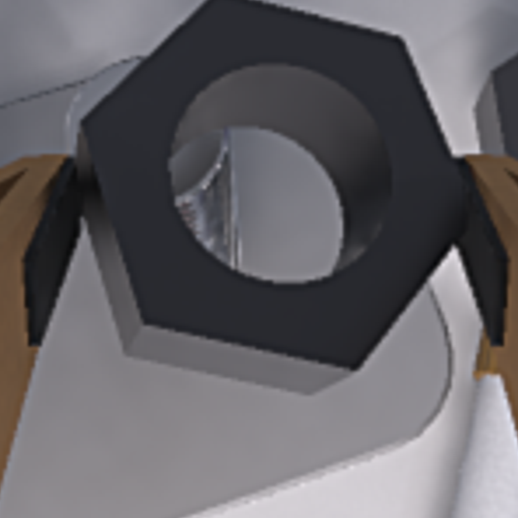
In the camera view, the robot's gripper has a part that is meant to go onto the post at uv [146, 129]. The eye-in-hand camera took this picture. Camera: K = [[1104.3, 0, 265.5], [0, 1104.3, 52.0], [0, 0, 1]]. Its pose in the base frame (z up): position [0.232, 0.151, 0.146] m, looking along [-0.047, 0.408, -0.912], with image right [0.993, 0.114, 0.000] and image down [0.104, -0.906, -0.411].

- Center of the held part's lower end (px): (247, 219)
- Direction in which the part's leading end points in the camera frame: [-0.20, 0.40, 0.89]
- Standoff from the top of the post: 8 mm
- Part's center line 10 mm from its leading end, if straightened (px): (245, 182)
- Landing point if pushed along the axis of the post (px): (248, 243)
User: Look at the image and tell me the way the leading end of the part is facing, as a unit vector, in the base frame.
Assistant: [-0.20, -0.02, -0.98]
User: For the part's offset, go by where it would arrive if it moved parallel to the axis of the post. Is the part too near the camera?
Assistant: Yes
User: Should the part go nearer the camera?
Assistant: No
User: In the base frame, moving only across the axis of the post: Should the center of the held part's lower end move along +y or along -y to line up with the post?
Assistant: +y
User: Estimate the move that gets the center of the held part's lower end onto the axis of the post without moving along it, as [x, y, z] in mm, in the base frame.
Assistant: [-10.8, 9.6, 0.0]
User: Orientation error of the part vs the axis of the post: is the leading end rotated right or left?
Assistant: Left
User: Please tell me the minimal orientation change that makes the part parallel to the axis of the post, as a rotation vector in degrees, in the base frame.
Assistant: [1, -12, 0]
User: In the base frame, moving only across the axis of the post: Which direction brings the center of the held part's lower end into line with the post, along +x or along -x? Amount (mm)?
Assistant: -x, 11 mm
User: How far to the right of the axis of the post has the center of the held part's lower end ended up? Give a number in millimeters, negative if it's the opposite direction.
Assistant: 7
